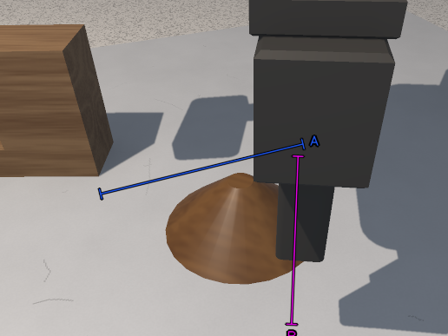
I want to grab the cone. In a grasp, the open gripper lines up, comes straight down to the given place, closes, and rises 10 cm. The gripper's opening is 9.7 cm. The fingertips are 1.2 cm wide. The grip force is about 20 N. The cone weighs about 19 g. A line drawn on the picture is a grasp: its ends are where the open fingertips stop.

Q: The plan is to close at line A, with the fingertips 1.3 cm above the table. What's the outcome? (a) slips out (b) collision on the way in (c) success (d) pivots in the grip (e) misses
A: e
